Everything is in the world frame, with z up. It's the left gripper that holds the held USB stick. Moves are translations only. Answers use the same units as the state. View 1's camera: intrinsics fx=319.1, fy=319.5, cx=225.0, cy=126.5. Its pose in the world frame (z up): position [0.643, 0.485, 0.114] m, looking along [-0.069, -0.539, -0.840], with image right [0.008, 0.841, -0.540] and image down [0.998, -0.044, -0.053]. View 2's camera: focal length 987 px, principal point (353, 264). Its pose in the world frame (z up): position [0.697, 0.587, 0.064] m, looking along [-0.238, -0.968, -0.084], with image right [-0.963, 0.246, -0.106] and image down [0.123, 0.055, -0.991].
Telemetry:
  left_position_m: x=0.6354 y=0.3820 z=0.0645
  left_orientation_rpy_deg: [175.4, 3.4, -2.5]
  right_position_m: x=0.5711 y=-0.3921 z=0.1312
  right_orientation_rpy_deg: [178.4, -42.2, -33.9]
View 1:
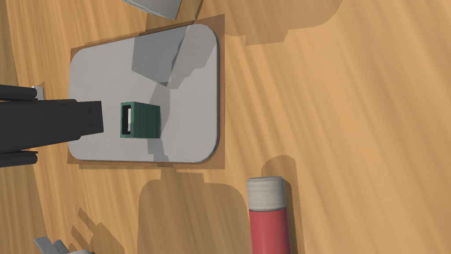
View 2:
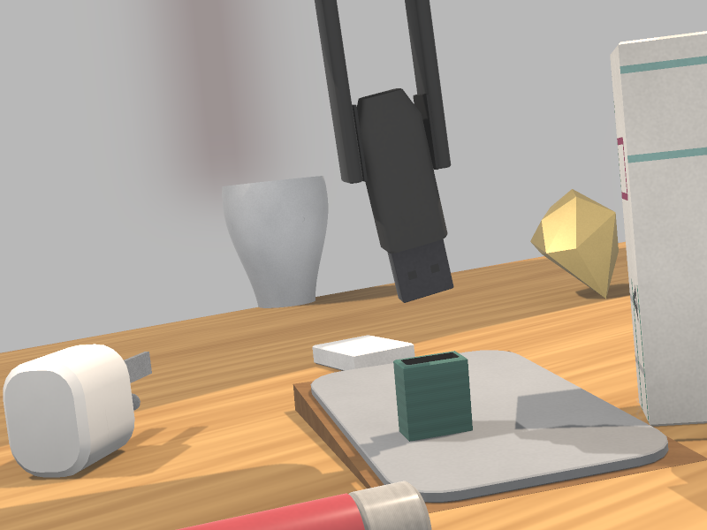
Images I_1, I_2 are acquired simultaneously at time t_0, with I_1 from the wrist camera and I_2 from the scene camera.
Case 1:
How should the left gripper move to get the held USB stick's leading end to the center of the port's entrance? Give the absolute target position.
x=0.6354 y=0.3799 z=0.0494
